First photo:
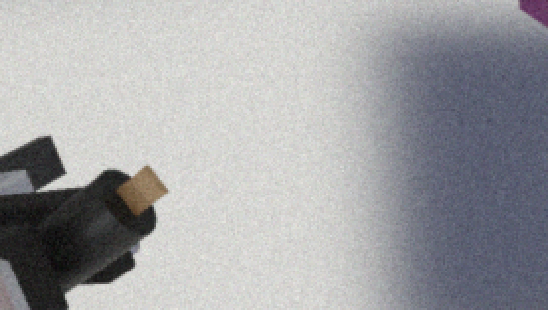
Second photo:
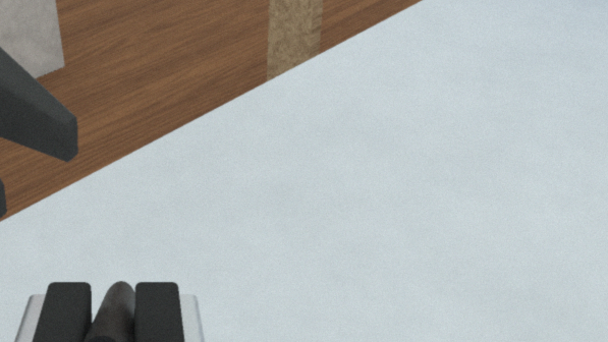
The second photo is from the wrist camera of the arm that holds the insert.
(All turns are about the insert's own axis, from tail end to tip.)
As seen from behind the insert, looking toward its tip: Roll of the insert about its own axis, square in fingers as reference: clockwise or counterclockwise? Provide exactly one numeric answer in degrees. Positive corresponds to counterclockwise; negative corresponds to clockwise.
-5
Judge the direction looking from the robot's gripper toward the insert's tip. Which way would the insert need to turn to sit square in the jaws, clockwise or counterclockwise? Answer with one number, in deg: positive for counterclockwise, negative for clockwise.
+5
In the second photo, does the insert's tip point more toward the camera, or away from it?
Away
